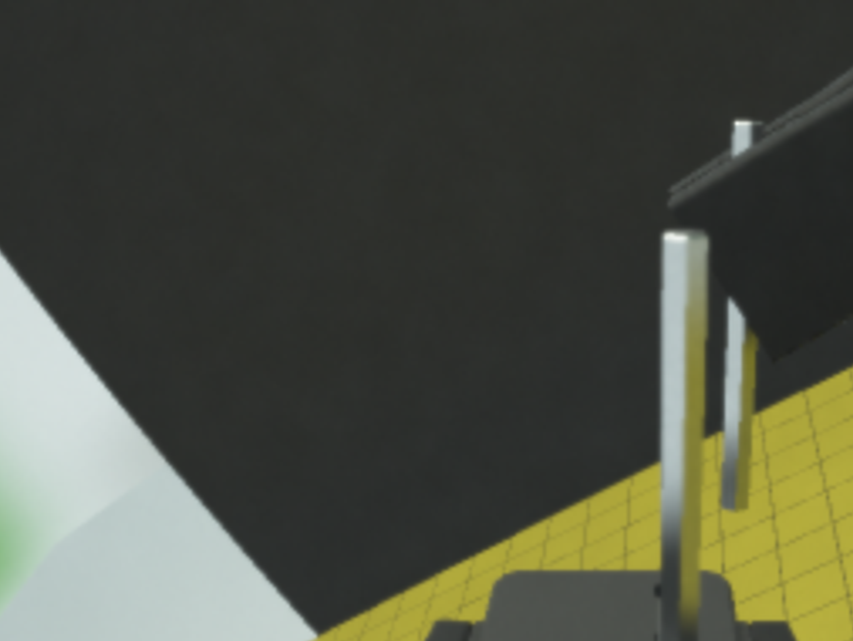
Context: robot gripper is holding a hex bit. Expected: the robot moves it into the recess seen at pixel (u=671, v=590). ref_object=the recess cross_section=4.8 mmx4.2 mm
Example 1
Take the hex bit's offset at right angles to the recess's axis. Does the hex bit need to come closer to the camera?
Yes.

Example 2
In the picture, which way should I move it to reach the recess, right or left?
left
